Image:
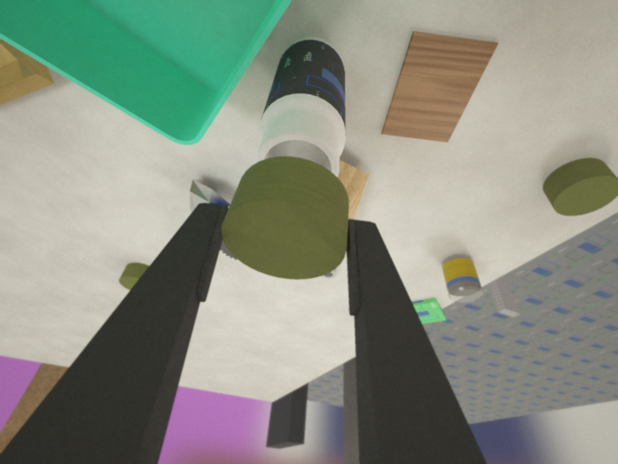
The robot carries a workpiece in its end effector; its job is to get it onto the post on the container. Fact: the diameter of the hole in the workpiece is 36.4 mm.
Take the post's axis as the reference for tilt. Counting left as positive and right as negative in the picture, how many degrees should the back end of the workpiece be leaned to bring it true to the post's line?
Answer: -3°

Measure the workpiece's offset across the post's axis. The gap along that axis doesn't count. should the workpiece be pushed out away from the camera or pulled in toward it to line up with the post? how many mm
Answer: pushed out away from the camera, 6.4 mm
